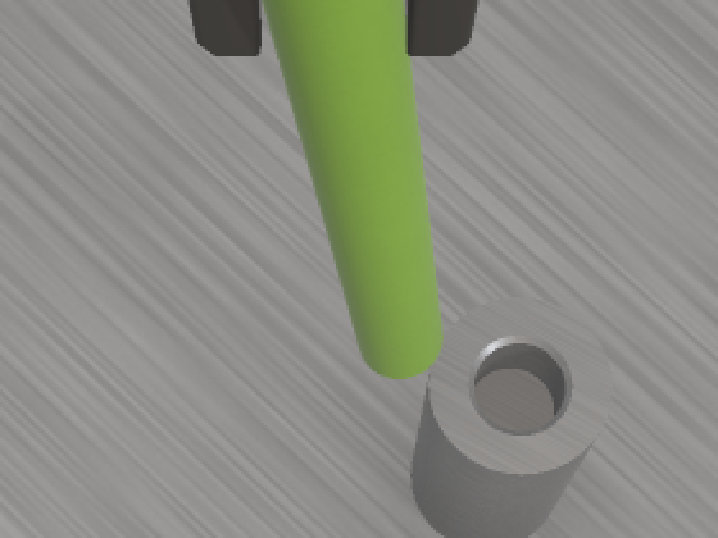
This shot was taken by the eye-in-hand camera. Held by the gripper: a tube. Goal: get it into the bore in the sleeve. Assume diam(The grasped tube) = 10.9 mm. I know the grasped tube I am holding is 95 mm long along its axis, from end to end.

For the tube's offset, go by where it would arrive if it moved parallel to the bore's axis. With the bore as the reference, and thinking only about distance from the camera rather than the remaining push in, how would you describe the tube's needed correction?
Closer to the camera
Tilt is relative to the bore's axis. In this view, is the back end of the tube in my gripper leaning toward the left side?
Yes
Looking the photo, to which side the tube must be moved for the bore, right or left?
Right
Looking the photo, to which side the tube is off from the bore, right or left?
Left
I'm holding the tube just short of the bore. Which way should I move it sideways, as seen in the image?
Right.
